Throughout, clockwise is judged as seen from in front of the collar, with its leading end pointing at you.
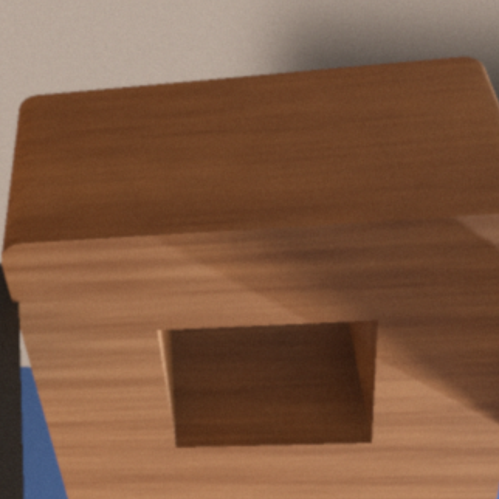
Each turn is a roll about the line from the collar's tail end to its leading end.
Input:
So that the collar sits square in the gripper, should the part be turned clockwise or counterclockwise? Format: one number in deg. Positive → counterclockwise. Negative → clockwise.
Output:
11
